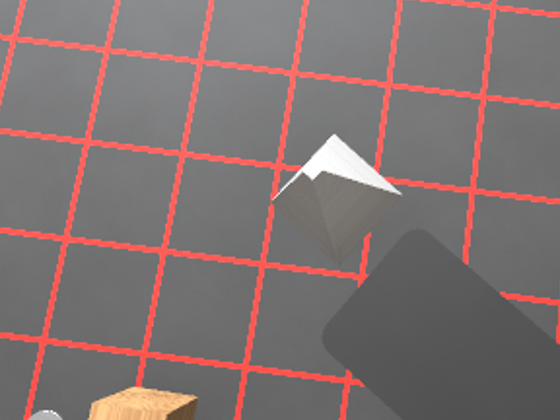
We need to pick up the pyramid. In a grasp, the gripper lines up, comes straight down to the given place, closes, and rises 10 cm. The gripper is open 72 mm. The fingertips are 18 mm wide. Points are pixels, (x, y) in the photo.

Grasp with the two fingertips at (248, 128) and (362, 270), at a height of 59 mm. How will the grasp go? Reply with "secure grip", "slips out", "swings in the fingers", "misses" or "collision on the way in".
secure grip
